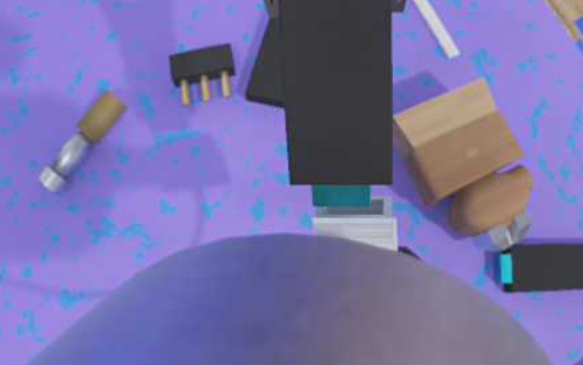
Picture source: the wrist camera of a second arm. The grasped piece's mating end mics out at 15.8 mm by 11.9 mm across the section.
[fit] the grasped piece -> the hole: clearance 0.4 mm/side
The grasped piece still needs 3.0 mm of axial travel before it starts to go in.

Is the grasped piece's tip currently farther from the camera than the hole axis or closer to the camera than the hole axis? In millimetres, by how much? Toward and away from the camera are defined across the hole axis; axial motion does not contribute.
3 mm closer
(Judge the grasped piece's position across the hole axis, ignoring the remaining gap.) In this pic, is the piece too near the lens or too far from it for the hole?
Too near
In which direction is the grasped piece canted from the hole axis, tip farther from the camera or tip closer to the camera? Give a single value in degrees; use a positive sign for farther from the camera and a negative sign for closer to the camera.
0
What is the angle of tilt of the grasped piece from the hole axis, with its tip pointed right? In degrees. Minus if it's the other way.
0
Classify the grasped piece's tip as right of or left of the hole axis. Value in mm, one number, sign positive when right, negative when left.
-3
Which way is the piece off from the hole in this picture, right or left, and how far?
Left, 3 mm
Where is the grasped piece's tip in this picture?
[343, 199]
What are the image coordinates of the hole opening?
[354, 206]
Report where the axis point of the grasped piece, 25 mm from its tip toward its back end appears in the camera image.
[340, 112]
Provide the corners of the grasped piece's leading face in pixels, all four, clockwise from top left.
[320, 193], [370, 193], [368, 206], [314, 206]
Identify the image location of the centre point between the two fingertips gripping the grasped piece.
[336, 13]
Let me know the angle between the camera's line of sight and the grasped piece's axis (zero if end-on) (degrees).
70
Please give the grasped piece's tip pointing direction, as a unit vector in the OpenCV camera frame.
[0.02, 0.92, 0.40]
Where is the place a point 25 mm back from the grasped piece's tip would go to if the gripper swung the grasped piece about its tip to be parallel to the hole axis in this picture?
[340, 112]
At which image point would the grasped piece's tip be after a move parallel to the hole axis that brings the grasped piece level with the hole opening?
[343, 209]
